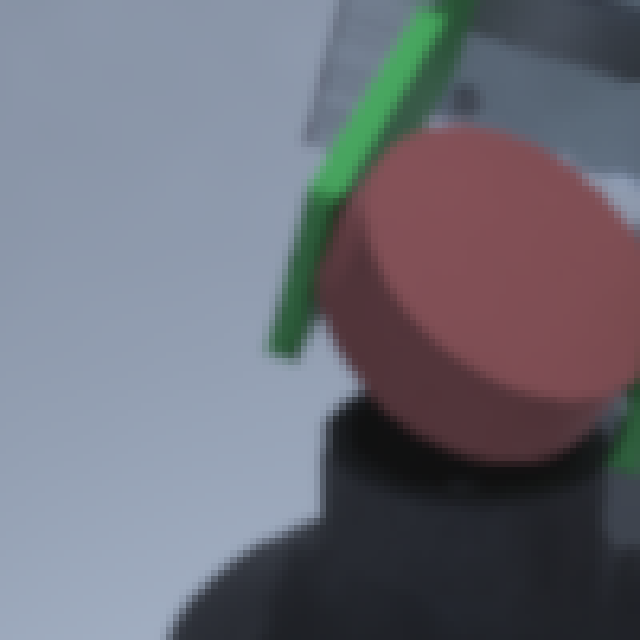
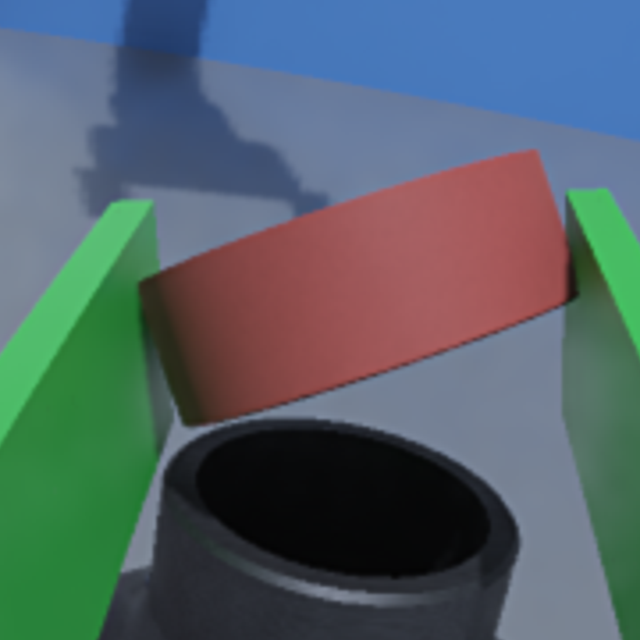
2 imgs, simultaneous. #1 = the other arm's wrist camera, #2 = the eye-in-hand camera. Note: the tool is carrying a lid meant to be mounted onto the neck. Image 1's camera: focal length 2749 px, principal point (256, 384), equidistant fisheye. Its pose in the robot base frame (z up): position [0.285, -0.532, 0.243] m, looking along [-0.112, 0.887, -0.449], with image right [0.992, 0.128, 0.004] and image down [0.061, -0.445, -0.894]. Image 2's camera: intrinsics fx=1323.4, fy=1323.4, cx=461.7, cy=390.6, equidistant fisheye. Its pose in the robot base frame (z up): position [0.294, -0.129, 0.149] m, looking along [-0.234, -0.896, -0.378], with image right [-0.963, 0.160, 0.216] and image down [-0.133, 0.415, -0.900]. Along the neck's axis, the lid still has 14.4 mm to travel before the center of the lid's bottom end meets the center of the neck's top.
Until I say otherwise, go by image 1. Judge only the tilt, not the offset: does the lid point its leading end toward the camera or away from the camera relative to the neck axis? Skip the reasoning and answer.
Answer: away
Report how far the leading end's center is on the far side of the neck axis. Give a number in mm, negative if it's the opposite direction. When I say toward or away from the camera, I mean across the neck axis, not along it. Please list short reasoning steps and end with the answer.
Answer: Image 1: leading end at (462, 324), neck at (466, 432)
Image 2: leading end at (383, 358), neck at (344, 496)
Let g be the gap along the axis, d the offset away from image 1's camera, and s the offset to the right in image 1
s ≈ -1.0 mm
In image 1 it looks 12.6 mm out along the axis: 0.89 g + 0.46 d = 12.6
In image 2 it looks 13.0 mm out along the axis: 0.88 g - 0.46 d - 0.1 s = 13.0
Solving: g = 14.4 mm, d = -0.5 mm
Answer: -0.5
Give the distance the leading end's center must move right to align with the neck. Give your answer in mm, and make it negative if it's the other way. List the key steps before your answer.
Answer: Leading end at (462, 324), neck at (466, 432)
Gap along the axis ≈ 14.4 mm
Pushed straight on, it lands at (458, 433)
Its miss has a component of 8.3 px left
Scale that way ≈ 8.31 px/mm
Offset = 8.3 / 8.31 = 1.0 mm
Answer: 1.0
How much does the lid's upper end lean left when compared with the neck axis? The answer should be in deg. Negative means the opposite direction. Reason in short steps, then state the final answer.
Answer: Leading end at (462, 324)
10 mm back along its center line: (502, 275)
If it were straight, that would be at (466, 246)
The difference has a component of 37.8 px right
At about 8.63 px/mm, that's 37.8 / 8.63 = 4.4 mm
Its upper end leans asin(4.4 / 10) = 26° that way, so its leading end points left
Answer: -26
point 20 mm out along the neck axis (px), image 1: (473, 280)
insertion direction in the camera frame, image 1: [0.00, 0.89, 0.45]
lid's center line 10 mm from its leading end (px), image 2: (348, 254)
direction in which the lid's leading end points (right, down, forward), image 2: [0.31, 0.94, 0.10]
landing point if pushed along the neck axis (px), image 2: (354, 495)
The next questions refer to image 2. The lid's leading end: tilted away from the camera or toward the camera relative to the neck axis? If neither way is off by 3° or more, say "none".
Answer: toward
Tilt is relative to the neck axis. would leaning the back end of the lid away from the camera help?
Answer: no
